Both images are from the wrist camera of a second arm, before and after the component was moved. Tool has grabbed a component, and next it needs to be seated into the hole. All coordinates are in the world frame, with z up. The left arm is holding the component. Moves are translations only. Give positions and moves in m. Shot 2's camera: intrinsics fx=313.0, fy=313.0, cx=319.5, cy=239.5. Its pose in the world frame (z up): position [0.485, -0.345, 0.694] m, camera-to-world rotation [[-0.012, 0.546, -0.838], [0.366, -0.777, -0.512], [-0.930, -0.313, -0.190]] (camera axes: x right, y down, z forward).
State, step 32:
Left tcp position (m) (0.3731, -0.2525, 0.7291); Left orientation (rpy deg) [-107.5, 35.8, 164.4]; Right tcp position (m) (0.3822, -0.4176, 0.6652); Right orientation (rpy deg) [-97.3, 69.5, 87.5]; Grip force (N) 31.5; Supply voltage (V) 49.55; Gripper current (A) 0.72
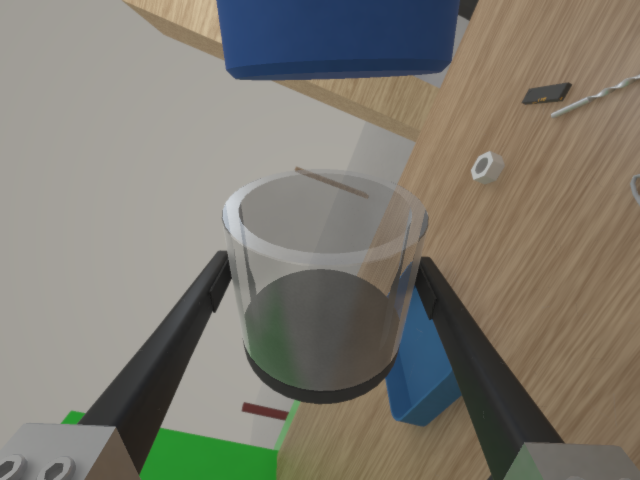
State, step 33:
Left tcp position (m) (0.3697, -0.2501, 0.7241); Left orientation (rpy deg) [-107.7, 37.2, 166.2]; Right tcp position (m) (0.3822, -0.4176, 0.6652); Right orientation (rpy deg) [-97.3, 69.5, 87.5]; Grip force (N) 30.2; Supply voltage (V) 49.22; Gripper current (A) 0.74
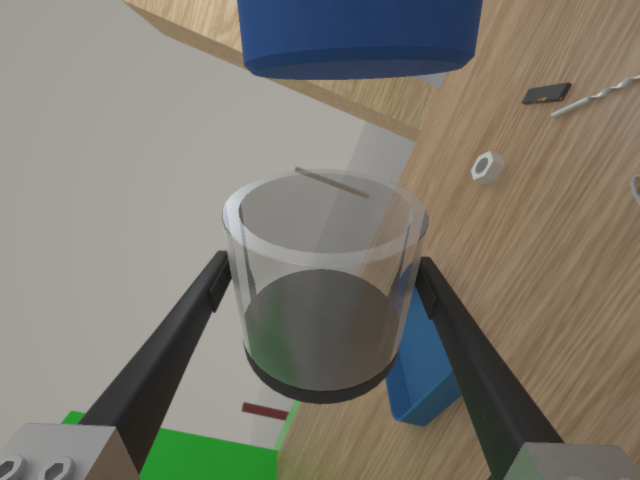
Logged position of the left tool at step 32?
(0.3731, -0.2525, 0.7291)
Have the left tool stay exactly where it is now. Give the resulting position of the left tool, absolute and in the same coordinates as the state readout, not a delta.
(0.3697, -0.2501, 0.7241)
